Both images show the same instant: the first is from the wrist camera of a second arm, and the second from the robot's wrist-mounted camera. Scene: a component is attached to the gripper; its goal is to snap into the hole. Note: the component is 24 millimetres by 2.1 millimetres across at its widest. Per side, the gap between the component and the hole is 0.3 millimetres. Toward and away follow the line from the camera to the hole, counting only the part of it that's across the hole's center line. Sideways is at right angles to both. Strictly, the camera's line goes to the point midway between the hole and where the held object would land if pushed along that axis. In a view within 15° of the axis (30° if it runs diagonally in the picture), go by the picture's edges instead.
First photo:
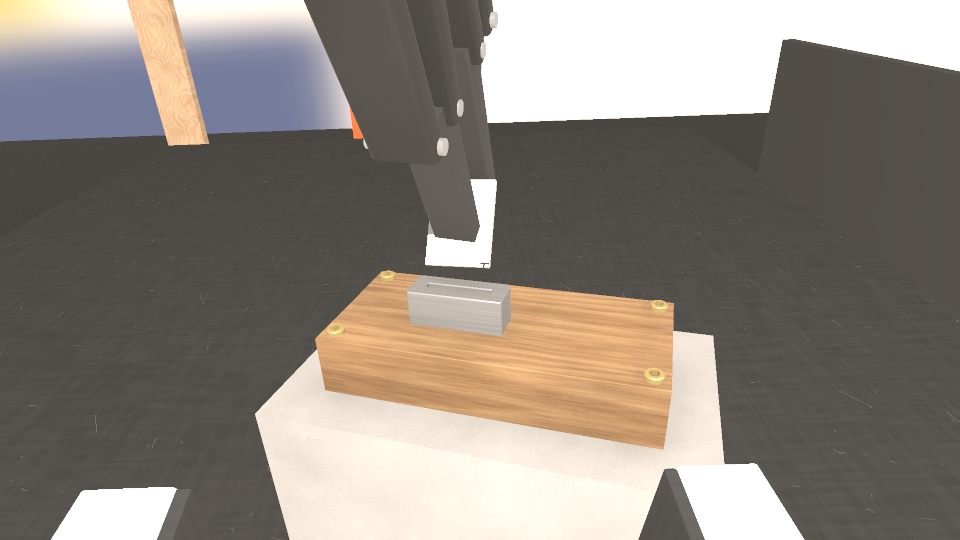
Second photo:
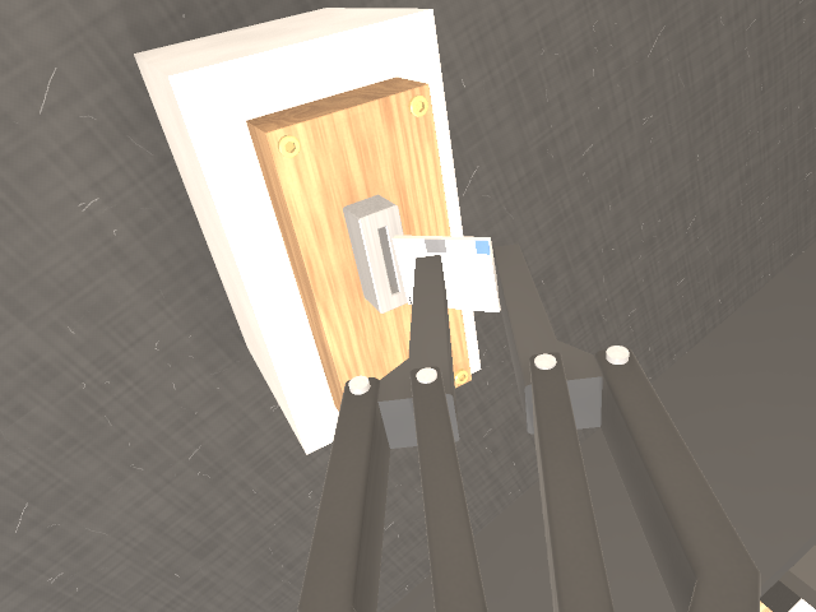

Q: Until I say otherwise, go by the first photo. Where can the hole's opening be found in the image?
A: (458, 288)
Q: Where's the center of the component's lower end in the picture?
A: (457, 266)
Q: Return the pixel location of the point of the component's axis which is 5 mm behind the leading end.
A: (458, 252)
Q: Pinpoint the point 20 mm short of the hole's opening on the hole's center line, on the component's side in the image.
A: (455, 237)
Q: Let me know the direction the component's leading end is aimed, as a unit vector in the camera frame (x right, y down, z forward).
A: [-0.08, 0.99, -0.10]
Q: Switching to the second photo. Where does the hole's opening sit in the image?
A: (389, 261)
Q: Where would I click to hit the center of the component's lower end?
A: (401, 270)
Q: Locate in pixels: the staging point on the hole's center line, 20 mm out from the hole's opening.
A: (418, 284)
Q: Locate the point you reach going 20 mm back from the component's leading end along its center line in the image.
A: (458, 273)
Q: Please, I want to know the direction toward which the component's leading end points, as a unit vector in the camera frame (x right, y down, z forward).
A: [-0.86, -0.08, 0.51]
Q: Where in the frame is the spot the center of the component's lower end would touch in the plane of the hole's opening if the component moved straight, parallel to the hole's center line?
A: (389, 261)
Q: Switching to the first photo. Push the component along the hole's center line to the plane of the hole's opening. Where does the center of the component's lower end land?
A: (458, 287)
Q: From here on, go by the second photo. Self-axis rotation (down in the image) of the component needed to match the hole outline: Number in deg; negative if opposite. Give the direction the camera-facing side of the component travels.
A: 0
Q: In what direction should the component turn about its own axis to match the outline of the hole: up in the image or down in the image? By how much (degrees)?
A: 0°
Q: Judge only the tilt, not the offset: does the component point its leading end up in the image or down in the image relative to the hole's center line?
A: Down
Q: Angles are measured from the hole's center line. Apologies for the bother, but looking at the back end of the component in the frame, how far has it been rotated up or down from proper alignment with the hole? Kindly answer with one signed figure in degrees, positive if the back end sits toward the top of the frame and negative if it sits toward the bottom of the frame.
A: +29°
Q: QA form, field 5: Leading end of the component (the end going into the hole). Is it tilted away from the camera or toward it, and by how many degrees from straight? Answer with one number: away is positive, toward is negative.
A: -19°
